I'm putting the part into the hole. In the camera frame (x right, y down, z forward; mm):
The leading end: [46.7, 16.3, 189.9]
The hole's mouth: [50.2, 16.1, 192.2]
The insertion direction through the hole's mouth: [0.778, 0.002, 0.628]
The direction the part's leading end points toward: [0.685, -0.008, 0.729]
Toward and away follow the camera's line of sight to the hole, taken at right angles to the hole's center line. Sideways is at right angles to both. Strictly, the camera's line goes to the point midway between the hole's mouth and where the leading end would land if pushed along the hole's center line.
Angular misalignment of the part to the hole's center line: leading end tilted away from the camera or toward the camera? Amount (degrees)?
away, 8°
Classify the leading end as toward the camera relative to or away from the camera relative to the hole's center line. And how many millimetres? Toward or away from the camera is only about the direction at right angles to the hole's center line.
away, 0.4 mm
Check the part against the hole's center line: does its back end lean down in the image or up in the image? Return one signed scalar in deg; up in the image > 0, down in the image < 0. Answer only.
-2
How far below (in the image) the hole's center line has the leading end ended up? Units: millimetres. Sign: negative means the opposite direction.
+0.1
